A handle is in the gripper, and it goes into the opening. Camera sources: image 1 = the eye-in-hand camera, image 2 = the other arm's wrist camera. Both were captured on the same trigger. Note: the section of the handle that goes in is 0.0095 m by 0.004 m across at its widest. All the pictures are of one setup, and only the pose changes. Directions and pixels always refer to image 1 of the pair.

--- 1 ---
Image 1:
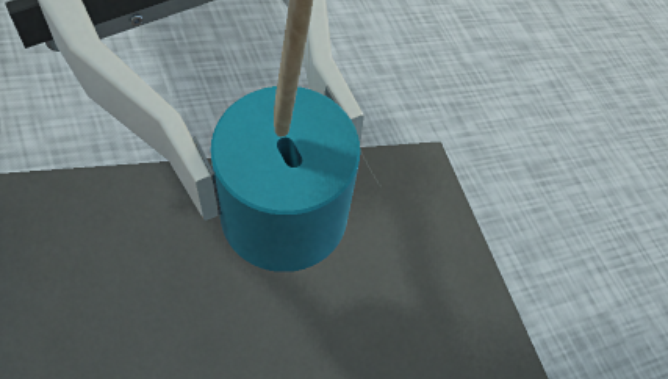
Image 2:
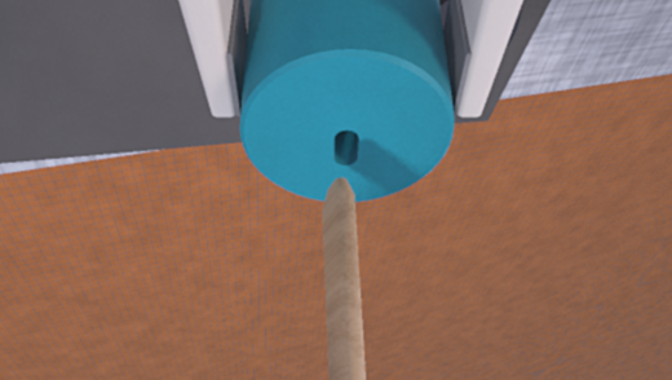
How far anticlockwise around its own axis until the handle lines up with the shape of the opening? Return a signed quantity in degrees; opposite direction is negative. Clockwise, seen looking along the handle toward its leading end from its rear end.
22
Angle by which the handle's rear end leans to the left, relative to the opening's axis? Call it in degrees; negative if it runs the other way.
-4
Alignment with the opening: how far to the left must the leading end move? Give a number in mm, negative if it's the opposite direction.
-2.8
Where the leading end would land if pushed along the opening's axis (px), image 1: [279, 148]
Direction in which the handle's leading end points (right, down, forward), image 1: [-0.12, 0.39, 0.91]

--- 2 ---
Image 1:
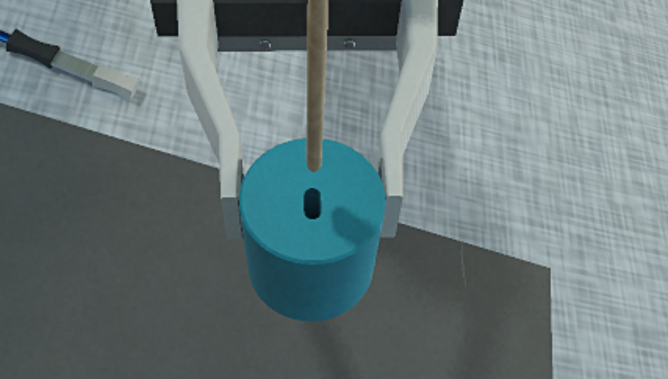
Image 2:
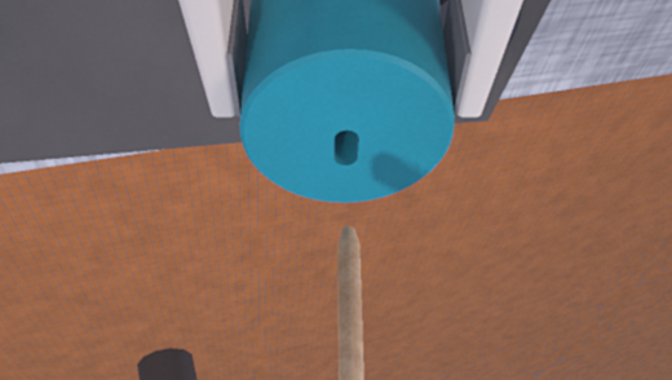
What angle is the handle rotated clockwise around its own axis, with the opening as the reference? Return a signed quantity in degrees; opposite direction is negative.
0
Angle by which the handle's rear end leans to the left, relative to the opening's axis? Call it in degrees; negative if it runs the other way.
0
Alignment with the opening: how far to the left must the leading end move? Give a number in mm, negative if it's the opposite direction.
0.0
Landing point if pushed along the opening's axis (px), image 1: [312, 203]
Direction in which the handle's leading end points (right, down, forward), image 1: [-0.01, 0.52, 0.86]

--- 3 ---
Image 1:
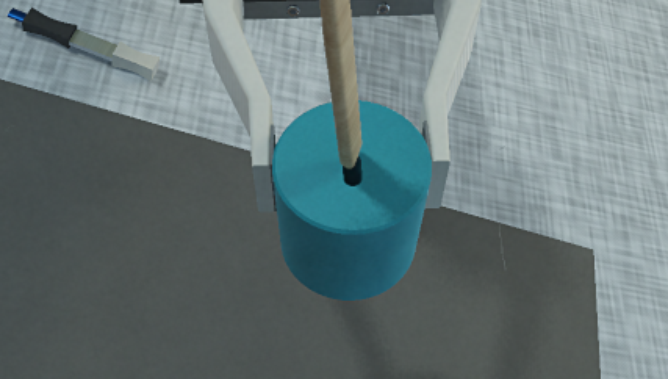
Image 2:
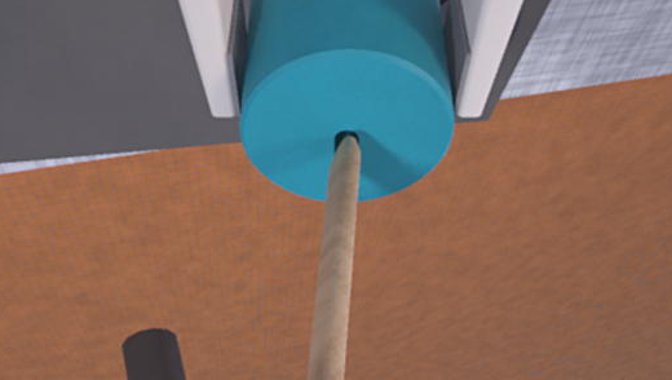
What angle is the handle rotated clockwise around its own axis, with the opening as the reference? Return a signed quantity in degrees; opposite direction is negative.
23
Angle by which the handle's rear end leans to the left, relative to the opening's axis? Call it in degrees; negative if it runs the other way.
5
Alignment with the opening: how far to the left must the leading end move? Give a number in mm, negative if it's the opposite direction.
-0.3
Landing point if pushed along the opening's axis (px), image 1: [351, 162]
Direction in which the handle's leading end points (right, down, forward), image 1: [0.10, 0.50, 0.86]

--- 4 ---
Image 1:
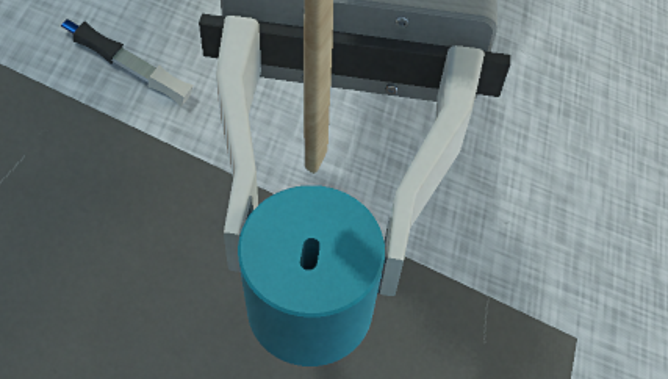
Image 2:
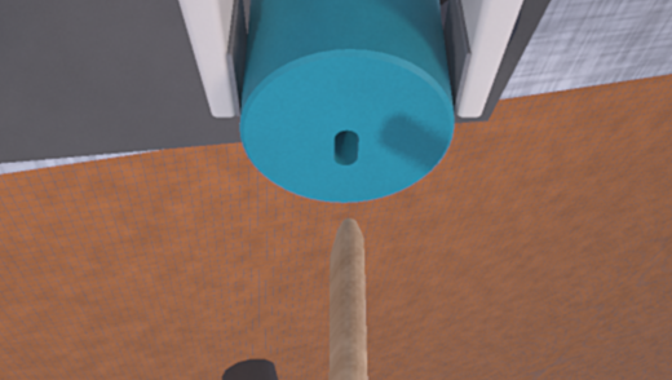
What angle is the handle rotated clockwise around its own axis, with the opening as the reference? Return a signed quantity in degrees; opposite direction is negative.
15
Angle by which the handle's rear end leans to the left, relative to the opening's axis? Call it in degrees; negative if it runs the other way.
0
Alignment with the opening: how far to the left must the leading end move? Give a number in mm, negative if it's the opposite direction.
0.9
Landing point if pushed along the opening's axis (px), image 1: [314, 216]
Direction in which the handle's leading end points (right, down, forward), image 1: [0.00, 0.52, 0.85]

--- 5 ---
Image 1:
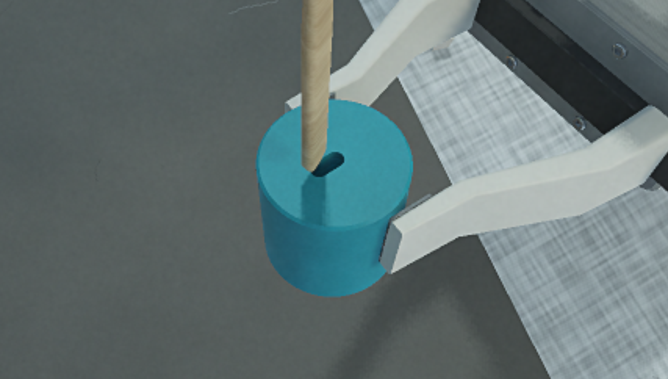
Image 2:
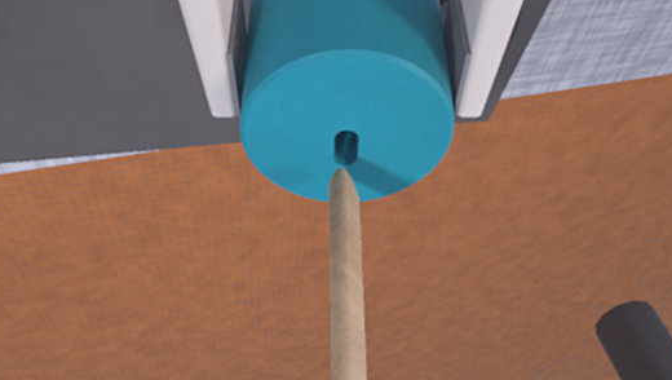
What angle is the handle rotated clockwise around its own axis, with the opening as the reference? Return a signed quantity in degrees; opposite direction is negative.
-25
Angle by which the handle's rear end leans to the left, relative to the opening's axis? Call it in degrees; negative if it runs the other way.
-1
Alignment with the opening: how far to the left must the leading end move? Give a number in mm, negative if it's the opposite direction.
-3.7
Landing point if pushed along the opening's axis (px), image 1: [313, 171]
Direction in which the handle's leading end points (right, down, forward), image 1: [-0.01, 0.52, 0.86]

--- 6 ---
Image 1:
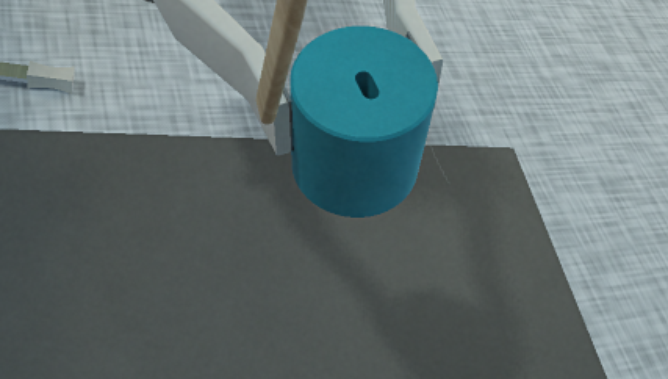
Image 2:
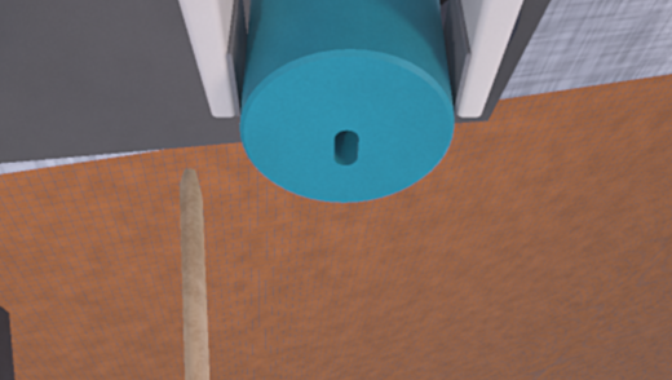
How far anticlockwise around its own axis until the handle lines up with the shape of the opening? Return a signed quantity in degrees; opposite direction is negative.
4
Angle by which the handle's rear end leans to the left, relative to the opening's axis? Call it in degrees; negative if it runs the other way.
-9
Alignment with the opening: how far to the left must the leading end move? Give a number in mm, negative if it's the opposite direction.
-28.8
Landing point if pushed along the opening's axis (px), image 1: [264, 124]
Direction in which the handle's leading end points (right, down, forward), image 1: [-0.17, 0.35, 0.92]
